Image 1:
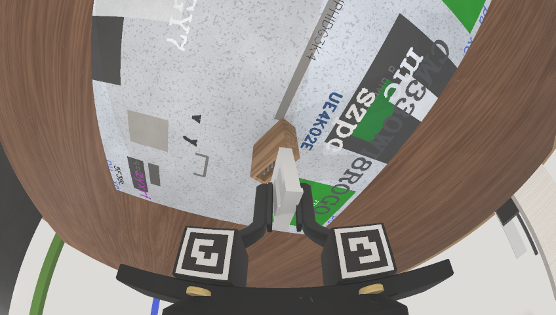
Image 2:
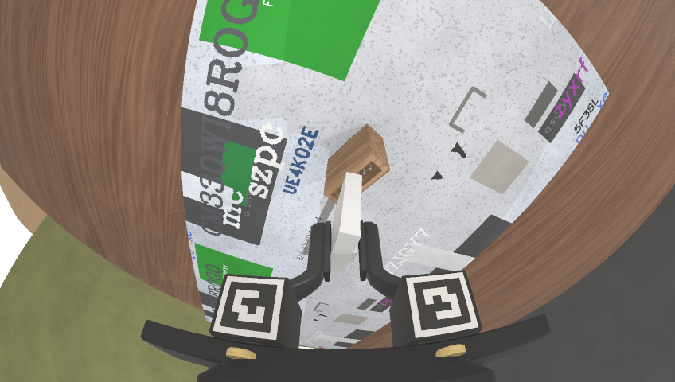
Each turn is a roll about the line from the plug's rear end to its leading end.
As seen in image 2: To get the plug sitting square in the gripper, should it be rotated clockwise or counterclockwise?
Counterclockwise
